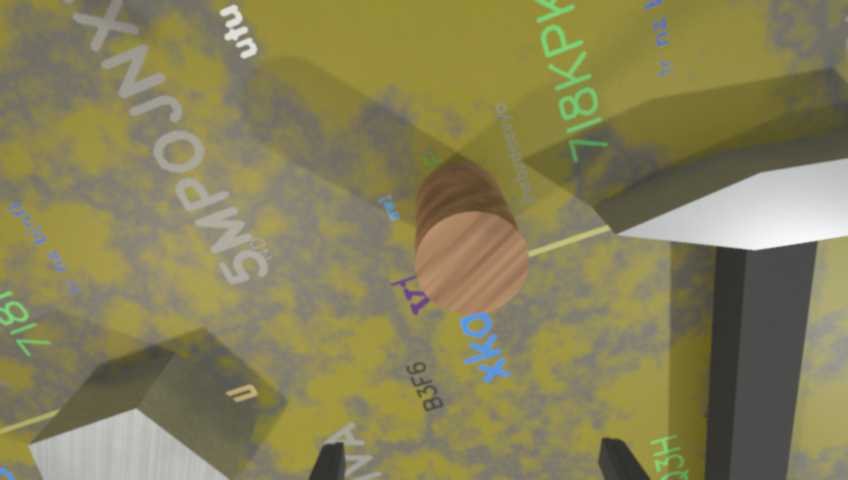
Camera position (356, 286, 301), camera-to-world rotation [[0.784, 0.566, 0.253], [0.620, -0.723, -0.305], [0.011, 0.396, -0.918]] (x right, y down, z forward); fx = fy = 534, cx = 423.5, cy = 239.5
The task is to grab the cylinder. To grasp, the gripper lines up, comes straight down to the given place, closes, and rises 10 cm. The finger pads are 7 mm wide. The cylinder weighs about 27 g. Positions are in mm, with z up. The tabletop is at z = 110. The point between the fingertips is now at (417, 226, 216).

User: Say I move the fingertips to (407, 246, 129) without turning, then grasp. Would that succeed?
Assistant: Yes.
